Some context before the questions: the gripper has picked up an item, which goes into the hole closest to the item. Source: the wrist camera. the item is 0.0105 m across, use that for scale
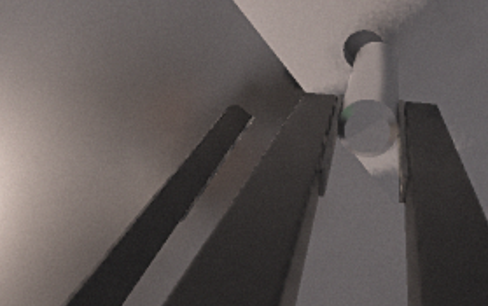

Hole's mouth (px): [364, 50]
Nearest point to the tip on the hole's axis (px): [362, 61]

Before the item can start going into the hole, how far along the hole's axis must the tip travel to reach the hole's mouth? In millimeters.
Hard to tell from nearly end-on: probably 0 to 17 mm. A look from the side would settle it.
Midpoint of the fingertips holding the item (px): [370, 107]

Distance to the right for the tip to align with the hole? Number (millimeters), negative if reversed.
-3.4
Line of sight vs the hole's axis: 14.9°
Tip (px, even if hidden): [377, 61]
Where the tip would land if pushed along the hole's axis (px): [377, 51]

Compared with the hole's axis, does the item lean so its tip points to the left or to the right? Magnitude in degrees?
Right, 1.1°
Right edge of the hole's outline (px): [385, 50]
